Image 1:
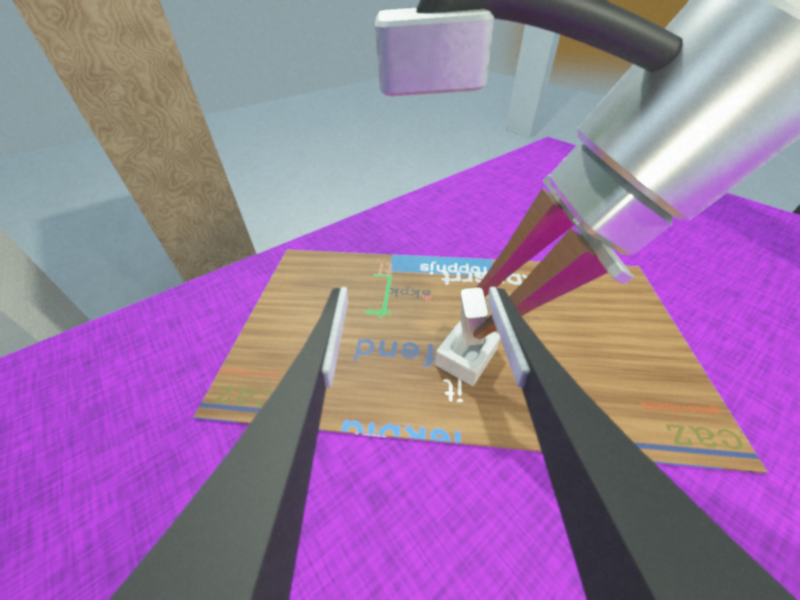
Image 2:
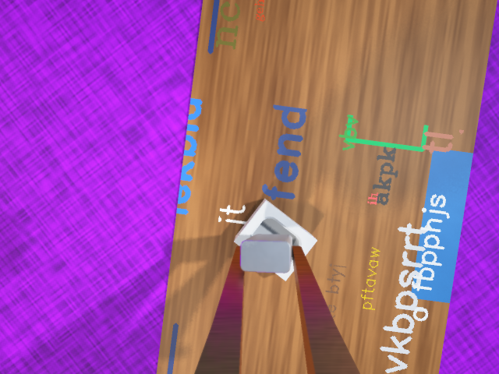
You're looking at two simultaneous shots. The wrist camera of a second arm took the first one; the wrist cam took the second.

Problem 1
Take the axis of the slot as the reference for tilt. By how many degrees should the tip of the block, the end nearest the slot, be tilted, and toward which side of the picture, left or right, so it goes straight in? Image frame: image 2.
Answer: 9° to the left

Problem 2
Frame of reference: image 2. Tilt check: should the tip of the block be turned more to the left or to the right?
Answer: left

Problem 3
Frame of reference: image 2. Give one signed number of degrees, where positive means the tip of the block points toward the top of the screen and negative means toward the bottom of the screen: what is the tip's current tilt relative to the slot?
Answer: -7

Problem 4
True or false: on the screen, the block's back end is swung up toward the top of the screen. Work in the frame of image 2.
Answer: True

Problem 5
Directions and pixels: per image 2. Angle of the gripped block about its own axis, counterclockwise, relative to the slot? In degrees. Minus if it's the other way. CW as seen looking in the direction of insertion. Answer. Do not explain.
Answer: 38

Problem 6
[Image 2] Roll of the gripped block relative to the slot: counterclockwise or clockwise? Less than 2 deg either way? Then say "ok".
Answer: counterclockwise
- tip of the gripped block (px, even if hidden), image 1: [471, 331]
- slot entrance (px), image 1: [469, 342]
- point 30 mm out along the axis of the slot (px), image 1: [474, 319]
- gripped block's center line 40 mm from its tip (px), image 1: [474, 303]
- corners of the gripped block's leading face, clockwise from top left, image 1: [460, 319], [478, 317], [483, 343], [465, 345]
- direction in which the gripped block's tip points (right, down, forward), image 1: [0.14, 0.58, 0.80]
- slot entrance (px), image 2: [275, 241]
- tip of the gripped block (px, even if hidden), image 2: [272, 246]
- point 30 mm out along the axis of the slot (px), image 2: [279, 252]
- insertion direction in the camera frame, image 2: [0.00, -0.03, 1.00]
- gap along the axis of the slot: 19 mm
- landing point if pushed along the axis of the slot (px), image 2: [271, 239]
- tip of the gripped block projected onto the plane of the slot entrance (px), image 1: [468, 346]

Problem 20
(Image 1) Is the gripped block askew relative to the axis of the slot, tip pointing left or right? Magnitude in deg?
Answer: right, 4 deg

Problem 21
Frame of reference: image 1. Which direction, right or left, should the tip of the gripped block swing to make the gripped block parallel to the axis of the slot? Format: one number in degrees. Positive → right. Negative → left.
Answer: -4
